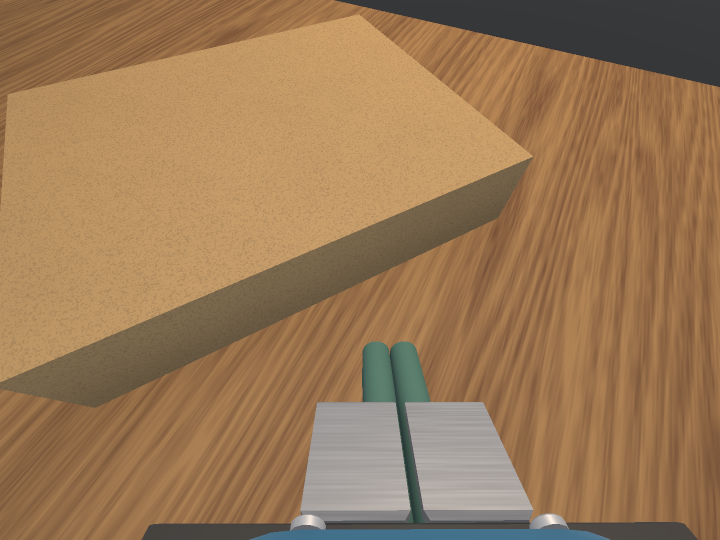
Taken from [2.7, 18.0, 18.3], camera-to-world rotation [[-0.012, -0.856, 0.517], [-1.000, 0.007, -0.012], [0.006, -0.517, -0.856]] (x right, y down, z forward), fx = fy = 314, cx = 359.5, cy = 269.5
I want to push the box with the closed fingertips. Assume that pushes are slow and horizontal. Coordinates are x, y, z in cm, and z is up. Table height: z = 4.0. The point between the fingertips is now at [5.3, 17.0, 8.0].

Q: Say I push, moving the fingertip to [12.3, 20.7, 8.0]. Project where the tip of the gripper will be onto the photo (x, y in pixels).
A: [296, 204]

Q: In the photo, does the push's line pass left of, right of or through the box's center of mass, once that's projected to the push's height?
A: Through it

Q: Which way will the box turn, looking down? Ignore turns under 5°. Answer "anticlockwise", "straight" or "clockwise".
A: straight
